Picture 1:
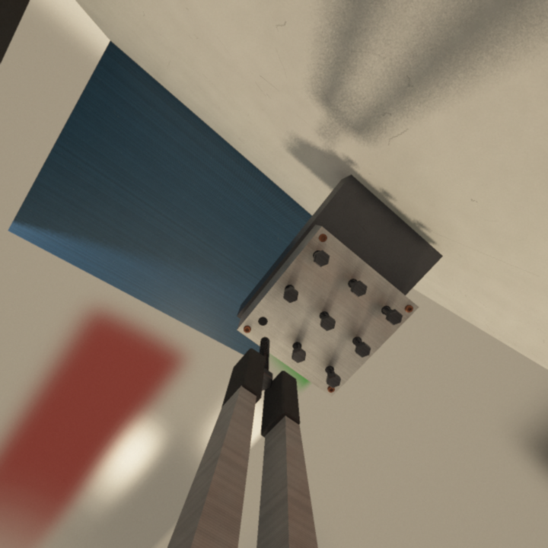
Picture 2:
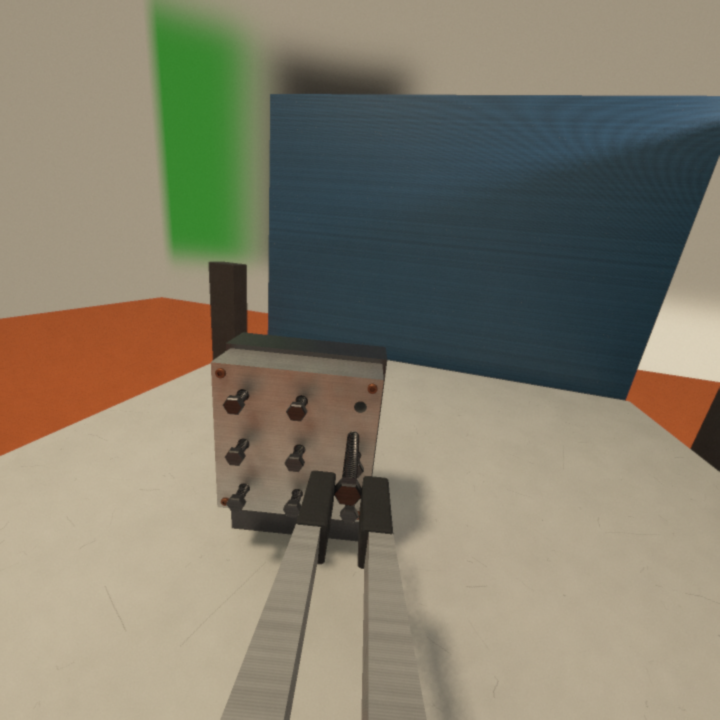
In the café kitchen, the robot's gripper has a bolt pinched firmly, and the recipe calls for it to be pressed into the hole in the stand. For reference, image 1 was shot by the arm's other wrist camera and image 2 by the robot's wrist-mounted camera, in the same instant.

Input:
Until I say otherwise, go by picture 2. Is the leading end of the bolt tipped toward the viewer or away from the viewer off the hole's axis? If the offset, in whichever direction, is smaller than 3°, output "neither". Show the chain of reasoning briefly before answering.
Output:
If it were straight, the bolt would be seen about 31° from end-on
It's seen about 31° from end-on
Its back end leans 31 - 31 = 0°
Answer: neither
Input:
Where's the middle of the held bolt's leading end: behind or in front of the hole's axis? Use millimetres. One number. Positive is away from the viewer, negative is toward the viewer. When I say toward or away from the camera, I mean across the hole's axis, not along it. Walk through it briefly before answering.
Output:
Picture 2: leading end at [353, 436], hole at [360, 407]
Picture 1: leading end at [265, 340], hole at [262, 321]
Let g be the gap along the axis, d the offset away from picture 2's camera, and s the offset to the right in picture 2
s ≈ -2.3 mm
In picture 2 it looks 13.9 mm out along the axis: 0.44 g + 0.9 d + 0.01 s = 13.9
In picture 1 it looks 12.0 mm out along the axis: 0.41 g - 0.78 d - 0.47 s = 12.0
Solving: g = 29.0 mm, d = 1.3 mm
Answer: +1.3
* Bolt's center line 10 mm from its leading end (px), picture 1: [264, 349]
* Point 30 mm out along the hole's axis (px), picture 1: [260, 341]
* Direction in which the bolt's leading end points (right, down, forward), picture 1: [0.00, -0.23, 0.97]
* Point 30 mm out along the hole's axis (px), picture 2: [358, 435]
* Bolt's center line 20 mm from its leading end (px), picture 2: [351, 461]
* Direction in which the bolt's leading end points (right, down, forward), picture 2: [0.03, -0.31, 0.95]
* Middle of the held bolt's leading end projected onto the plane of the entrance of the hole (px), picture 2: [356, 408]
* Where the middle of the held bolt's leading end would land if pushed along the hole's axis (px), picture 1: [266, 321]
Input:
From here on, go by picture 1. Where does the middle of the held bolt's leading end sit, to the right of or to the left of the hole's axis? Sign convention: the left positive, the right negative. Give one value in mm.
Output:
-2.6
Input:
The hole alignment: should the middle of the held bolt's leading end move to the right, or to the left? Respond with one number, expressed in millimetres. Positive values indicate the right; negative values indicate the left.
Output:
-2.6
